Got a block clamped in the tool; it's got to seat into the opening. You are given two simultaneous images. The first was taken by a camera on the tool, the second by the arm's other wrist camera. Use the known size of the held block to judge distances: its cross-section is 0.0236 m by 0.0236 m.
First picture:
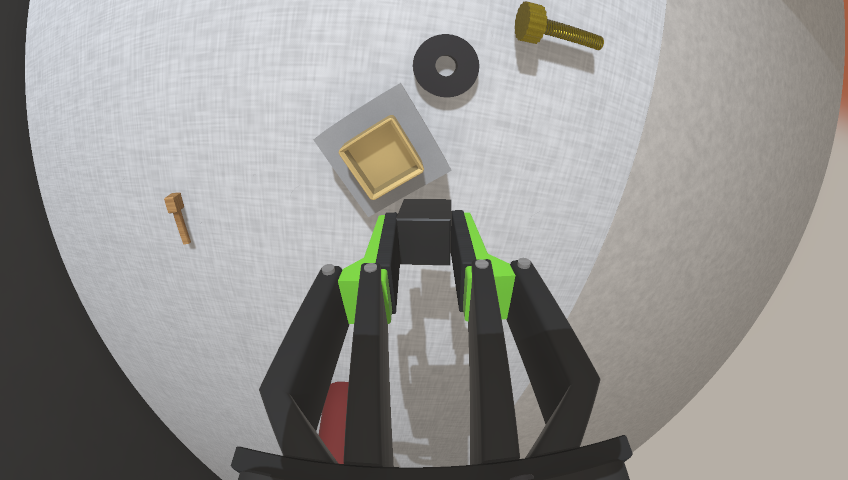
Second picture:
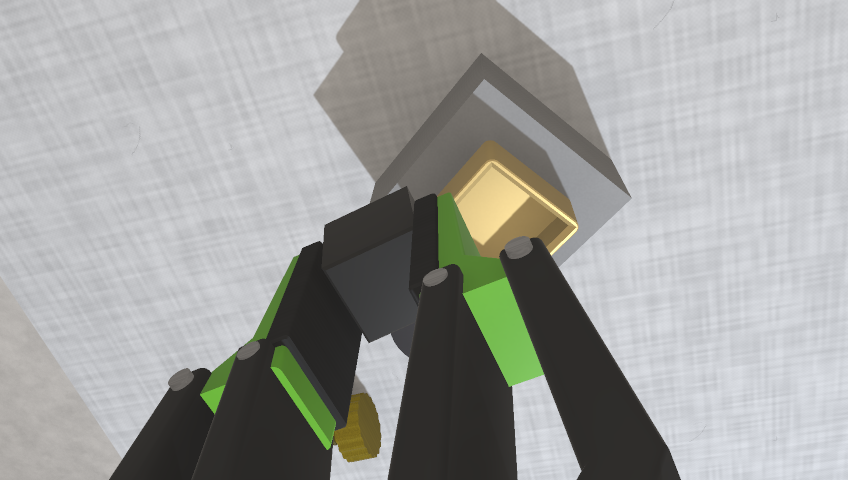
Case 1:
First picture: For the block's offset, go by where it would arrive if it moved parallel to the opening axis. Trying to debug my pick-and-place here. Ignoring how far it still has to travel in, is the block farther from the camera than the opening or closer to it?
Farther

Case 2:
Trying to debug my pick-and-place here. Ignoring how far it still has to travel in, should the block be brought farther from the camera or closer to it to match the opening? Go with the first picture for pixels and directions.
Closer

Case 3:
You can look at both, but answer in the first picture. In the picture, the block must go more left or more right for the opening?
More left

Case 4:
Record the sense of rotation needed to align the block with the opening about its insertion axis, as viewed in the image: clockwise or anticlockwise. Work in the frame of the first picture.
anticlockwise

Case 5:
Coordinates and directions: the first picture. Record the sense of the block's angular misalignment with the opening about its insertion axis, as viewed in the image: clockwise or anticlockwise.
clockwise

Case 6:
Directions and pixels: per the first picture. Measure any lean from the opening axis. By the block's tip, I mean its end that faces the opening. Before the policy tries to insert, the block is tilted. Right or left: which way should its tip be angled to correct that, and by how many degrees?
Left, 9 degrees

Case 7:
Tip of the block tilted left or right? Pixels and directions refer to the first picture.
Right
